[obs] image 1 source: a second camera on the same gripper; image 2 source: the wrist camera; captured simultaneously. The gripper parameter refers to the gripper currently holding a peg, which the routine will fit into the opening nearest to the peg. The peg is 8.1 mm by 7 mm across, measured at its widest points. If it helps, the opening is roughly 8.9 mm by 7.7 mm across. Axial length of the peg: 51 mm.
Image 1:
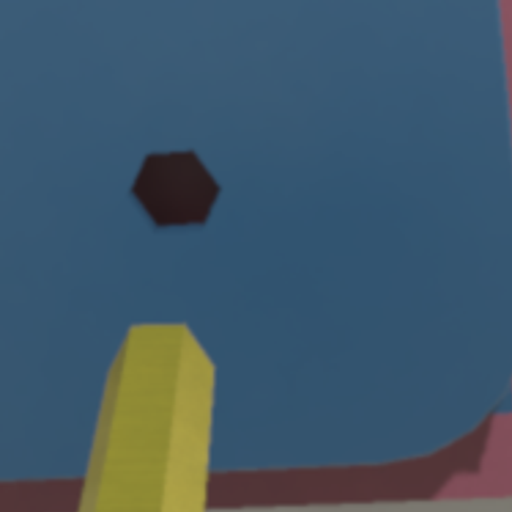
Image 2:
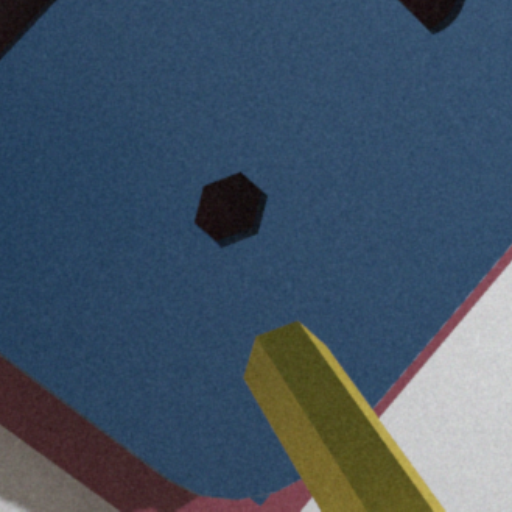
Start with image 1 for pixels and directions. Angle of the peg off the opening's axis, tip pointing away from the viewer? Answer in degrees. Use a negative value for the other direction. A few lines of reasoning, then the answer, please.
If it were straight, the peg would be seen about 22° from end-on
It's seen about 24° from end-on
Its rear end leans 24 - 22 = 2° away from the viewer, so its tip points toward the viewer
Answer: -2
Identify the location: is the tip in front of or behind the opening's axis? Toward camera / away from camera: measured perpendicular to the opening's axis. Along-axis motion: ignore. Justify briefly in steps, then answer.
Image 1: tip at [161, 369], opening at [174, 192]
Image 2: tip at [285, 362], opening at [231, 210]
Let g be the gap along the axis, d the offset away from image 1's camera, and s the offset to the right in image 1
s ≈ 2.2 mm
In image 1 it looks 13.2 mm out along the axis: 0.28 g + 0.96 d - 0.02 s = 13.2
In image 2 it looks 13.6 mm out along the axis: 0.42 g - 0.18 d + 0.89 s = 13.6
Solving: g = 29.9 mm, d = 5.1 mm
Answer: Behind
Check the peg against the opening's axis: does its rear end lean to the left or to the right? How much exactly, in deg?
Right, 1 deg
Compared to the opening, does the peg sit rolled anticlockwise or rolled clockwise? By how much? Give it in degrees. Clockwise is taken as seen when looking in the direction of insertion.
Clockwise, 2 deg
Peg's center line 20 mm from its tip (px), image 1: [143, 496]
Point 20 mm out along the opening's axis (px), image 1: [157, 260]
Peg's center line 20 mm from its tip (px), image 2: [360, 477]
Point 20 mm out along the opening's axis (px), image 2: [287, 275]
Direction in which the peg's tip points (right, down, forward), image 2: [-0.35, -0.19, 0.92]
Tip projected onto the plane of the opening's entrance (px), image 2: [200, 250]
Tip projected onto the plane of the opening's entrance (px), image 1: [185, 248]
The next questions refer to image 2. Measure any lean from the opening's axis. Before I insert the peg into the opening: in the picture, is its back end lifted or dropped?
Dropped
